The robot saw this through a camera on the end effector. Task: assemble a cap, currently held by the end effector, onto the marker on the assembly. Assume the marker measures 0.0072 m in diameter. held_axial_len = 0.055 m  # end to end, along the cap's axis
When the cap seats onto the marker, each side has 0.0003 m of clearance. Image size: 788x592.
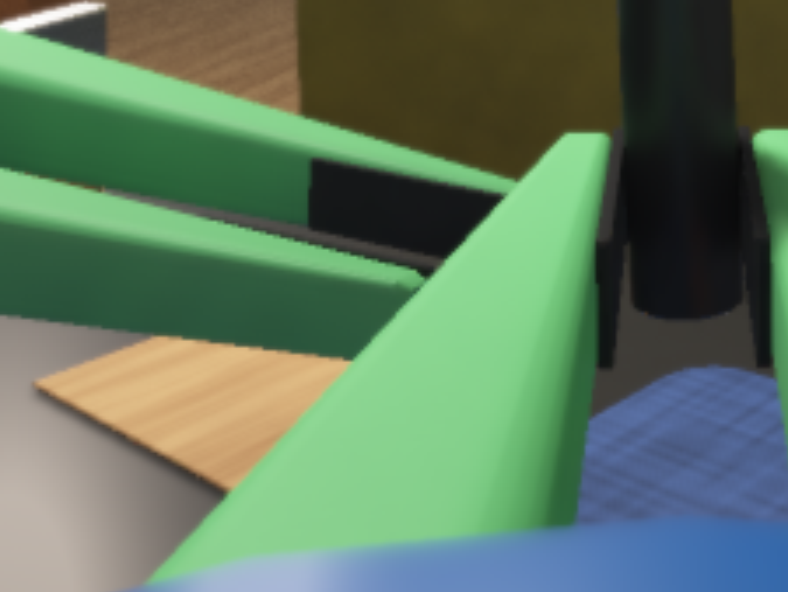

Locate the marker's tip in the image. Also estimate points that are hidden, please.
[682, 533]
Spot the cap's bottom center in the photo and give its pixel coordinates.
[687, 300]
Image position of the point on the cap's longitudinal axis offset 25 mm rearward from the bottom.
[676, 46]
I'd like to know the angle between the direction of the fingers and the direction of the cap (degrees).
91.4°
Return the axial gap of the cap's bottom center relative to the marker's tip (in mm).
18.3 mm
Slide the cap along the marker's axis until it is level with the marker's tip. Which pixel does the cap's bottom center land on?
[689, 479]
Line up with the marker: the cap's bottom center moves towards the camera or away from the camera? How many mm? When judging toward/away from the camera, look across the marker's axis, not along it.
towards, 9.5 mm
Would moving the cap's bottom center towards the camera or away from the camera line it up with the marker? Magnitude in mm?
towards, 9.5 mm
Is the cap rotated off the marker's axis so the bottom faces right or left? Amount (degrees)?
right, 1.6°
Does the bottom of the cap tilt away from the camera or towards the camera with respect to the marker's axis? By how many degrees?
towards, 1.4°
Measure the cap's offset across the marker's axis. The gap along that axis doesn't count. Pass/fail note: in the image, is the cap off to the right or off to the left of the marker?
Off to the right
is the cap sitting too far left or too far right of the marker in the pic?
too far right
